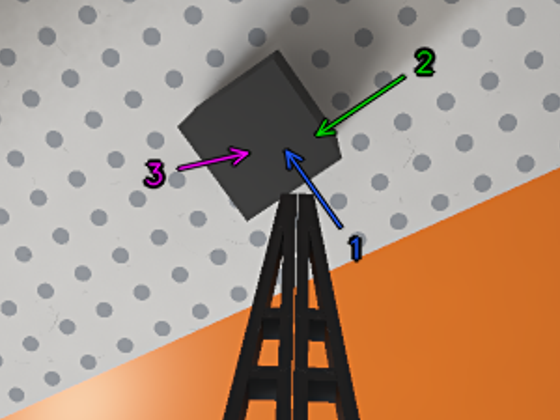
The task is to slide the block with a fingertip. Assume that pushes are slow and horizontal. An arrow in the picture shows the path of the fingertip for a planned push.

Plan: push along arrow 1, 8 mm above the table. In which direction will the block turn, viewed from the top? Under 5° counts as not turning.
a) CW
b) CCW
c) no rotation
c
